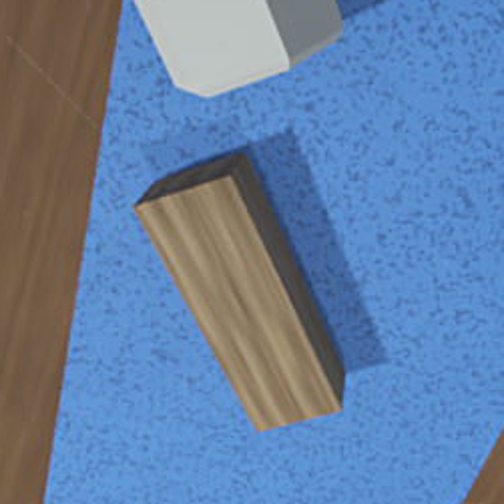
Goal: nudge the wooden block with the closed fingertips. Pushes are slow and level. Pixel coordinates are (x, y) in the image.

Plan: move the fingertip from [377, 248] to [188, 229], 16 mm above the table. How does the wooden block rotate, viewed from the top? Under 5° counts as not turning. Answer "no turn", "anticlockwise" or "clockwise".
anticlockwise
